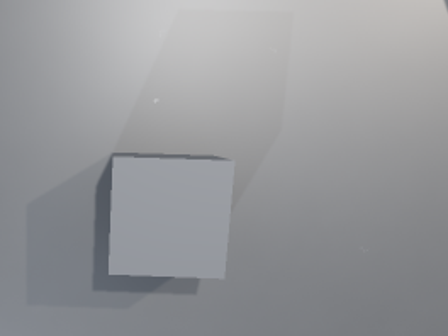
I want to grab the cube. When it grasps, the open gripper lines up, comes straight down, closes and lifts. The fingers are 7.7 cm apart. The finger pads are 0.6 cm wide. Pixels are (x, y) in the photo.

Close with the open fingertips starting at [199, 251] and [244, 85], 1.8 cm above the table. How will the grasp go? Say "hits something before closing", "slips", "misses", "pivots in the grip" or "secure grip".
hits something before closing
